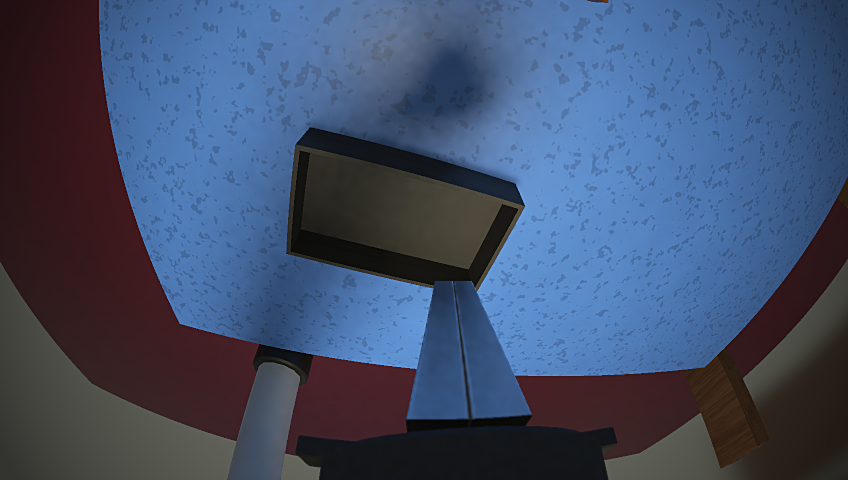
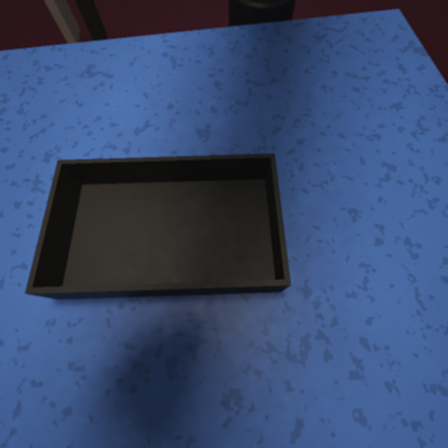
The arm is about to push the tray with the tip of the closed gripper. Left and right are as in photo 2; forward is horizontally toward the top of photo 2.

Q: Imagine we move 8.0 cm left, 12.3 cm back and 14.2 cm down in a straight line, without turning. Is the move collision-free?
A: Yes
